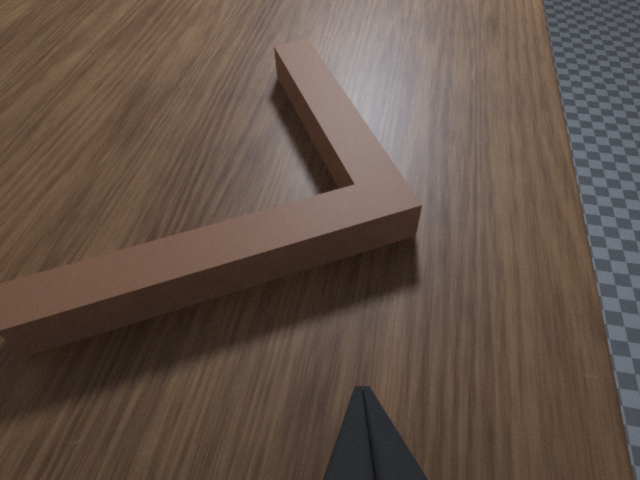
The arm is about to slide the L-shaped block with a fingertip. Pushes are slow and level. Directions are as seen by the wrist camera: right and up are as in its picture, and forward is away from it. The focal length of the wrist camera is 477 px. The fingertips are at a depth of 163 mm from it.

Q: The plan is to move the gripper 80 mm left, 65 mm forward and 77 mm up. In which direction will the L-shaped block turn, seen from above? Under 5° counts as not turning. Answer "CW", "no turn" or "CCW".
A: CW

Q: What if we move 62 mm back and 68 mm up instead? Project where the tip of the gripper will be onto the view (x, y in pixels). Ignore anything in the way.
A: [387, 161]

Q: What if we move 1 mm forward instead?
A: [361, 390]
